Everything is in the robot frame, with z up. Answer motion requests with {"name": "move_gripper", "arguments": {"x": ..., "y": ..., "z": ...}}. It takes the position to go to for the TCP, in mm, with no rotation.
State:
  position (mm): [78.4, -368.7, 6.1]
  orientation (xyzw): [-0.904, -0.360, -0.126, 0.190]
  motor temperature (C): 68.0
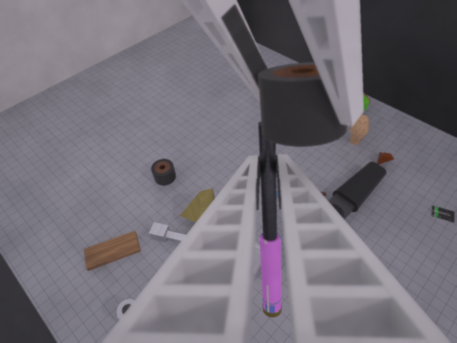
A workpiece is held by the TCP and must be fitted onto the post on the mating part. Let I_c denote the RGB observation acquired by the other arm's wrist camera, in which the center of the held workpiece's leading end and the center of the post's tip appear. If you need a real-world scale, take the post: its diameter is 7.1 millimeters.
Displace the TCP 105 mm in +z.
{"name": "move_gripper", "arguments": {"x": 78.4, "y": -368.7, "z": 111.1}}
